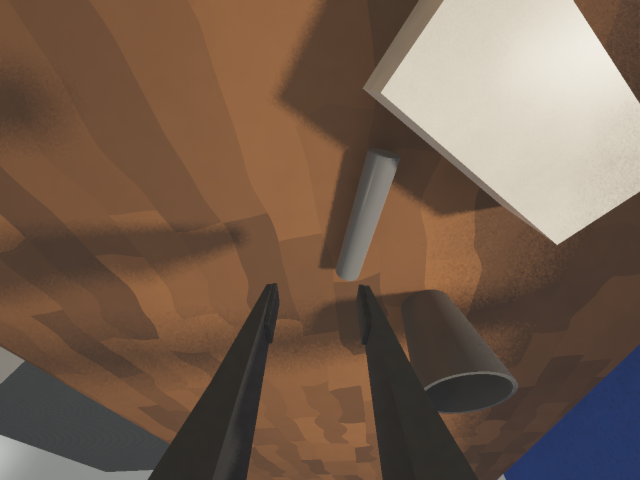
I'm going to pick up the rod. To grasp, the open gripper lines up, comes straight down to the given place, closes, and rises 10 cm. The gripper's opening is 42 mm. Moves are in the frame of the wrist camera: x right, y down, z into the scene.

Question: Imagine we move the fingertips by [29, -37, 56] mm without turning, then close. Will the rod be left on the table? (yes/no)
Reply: yes

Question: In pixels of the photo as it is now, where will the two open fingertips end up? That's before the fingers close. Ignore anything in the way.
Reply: [329, 228] and [383, 229]

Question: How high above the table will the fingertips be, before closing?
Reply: 18 mm
